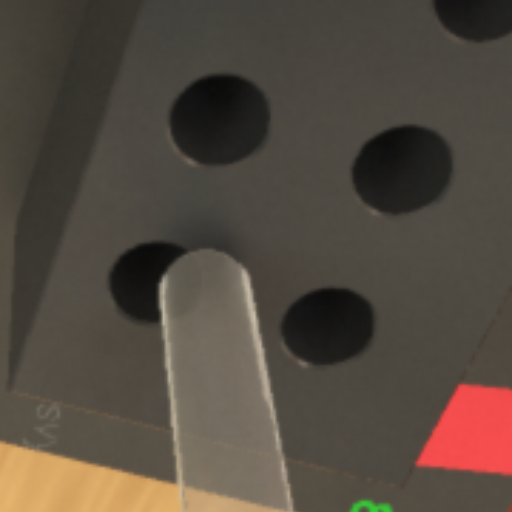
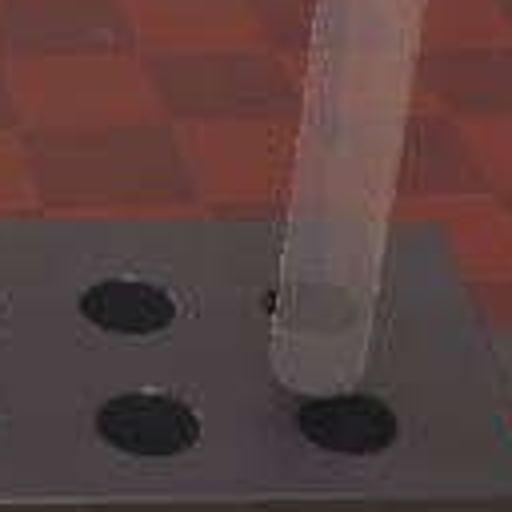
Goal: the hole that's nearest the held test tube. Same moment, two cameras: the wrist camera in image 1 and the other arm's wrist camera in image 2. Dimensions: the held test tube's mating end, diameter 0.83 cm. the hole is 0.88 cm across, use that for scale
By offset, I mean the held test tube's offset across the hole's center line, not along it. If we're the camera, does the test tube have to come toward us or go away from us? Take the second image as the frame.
toward us

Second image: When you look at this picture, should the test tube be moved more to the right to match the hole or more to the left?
right

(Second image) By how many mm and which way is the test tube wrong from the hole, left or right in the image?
3.5 mm left

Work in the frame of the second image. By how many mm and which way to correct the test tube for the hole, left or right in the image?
3.5 mm right
